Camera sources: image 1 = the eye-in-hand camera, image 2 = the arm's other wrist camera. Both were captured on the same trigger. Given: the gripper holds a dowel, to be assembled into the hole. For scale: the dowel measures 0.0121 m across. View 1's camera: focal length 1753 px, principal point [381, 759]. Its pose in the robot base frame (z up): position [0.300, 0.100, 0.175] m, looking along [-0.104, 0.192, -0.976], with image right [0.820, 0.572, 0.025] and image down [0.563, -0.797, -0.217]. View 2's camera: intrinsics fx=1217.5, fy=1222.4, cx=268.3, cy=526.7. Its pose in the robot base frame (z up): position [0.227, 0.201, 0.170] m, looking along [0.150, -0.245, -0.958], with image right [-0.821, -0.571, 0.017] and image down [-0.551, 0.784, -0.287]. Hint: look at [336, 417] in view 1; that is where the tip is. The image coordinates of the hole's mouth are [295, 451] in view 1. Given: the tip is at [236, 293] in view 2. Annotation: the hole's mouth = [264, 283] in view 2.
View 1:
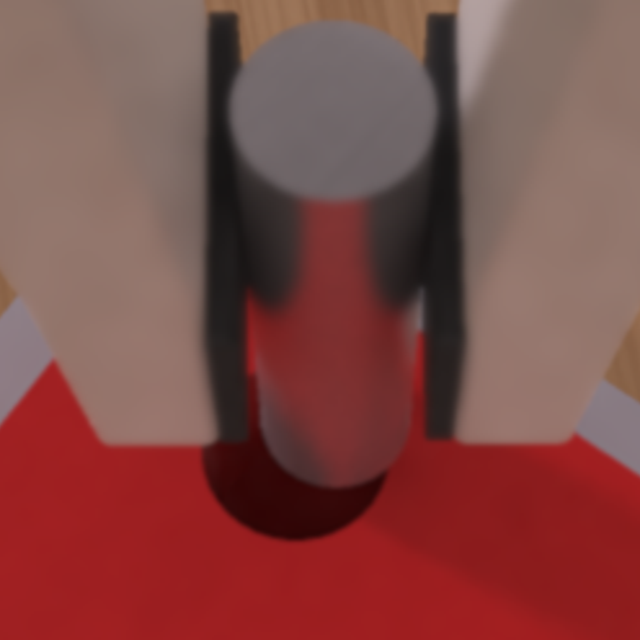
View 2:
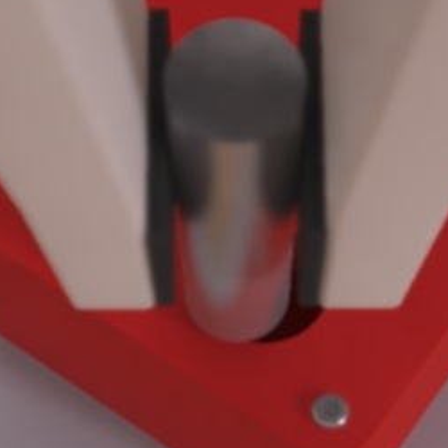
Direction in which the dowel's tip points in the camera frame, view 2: [-0.02, 0.25, 0.97]
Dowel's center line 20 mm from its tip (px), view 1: [334, 292]
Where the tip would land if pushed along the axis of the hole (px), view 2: [237, 300]
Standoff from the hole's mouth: 2 mm
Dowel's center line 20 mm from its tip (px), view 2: [236, 206]
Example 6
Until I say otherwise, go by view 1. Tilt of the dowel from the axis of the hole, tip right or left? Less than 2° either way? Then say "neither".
neither
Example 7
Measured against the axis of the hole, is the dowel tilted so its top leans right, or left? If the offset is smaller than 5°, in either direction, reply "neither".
neither
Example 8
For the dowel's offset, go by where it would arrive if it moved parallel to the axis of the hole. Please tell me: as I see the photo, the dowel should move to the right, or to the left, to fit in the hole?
To the left
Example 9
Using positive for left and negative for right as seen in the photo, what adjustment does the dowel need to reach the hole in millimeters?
+3 mm
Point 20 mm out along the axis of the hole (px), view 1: [289, 341]
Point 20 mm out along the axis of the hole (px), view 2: [267, 190]
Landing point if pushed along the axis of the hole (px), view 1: [336, 426]
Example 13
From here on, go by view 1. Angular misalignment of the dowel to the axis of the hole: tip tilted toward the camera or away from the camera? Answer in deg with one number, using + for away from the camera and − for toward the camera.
-2
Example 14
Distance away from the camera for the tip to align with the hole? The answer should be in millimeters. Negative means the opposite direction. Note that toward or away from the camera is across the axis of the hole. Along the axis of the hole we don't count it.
-2
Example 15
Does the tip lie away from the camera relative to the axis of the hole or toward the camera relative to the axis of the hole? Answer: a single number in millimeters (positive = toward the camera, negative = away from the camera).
-2
